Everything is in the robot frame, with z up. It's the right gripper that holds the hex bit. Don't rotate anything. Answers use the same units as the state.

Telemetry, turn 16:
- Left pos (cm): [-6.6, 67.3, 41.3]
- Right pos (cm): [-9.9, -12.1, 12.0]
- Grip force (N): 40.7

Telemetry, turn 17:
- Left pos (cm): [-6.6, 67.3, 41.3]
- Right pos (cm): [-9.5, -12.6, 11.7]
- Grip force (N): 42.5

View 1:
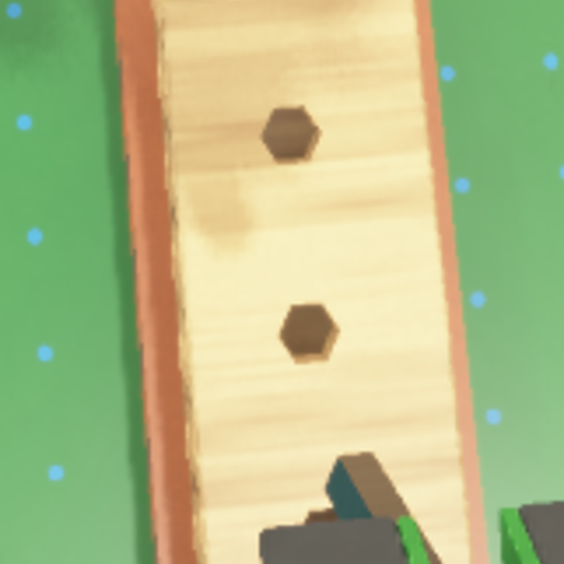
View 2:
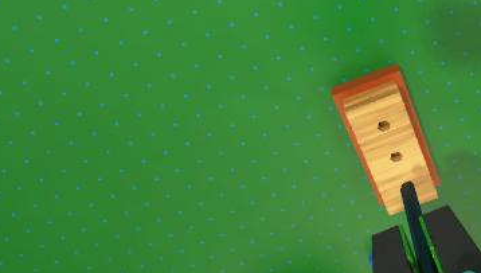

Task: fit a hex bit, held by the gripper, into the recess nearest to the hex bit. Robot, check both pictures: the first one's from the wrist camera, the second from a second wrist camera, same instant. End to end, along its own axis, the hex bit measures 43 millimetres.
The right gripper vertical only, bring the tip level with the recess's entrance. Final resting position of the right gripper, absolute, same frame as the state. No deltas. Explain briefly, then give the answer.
Now at [-9.5, -12.6, 11.7]
Move by [0.0, 0.0, -2.5]
x: -9.5 + 0.0 = -9.5
y: -12.6 + 0.0 = -12.6
z: 11.7 - 2.5 = 9.2
=> [-9.5, -12.6, 9.2]
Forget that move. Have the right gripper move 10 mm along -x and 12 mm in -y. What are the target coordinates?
[-10.5, -13.8, 11.7]
